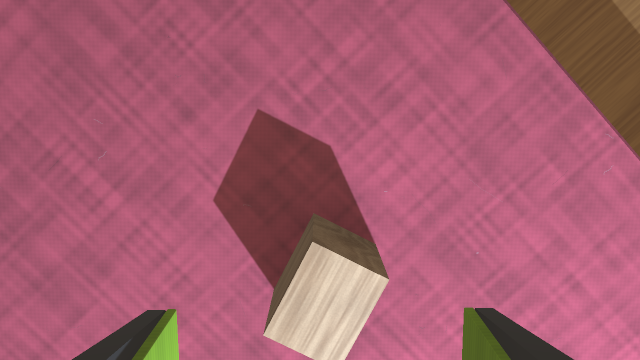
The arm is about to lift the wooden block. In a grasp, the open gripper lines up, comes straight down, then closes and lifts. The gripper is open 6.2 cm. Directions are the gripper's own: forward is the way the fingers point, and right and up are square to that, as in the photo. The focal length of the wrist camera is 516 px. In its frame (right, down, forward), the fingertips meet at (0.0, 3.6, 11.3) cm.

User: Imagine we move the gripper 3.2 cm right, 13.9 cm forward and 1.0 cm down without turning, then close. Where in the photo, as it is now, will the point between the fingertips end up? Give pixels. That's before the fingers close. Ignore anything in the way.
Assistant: (384, 227)

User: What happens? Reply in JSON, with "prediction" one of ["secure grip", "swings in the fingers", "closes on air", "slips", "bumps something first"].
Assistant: {"prediction": "bumps something first"}

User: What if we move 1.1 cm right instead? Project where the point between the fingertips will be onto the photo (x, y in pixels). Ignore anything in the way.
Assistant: (368, 342)

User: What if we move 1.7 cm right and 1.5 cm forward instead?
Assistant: (387, 312)

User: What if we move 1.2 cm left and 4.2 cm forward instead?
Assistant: (280, 276)

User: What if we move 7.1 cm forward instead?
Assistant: (319, 248)

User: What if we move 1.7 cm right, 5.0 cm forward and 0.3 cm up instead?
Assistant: (374, 259)
